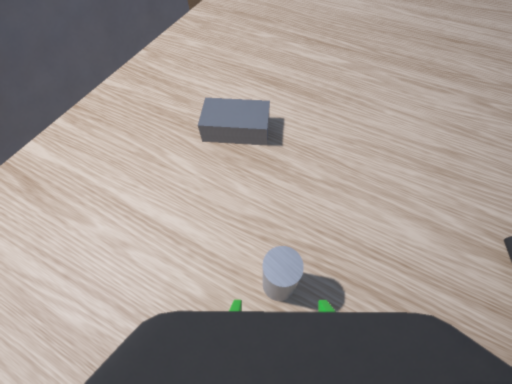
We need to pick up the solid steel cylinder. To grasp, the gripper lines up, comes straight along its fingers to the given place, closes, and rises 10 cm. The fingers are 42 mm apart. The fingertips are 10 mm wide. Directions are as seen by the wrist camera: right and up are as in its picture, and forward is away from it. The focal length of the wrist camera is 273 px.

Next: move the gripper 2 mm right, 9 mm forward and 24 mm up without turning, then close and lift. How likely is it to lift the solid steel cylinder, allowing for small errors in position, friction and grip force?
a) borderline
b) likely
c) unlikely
b

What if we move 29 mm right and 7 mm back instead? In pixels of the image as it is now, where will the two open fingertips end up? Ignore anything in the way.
(296, 314) and (376, 314)
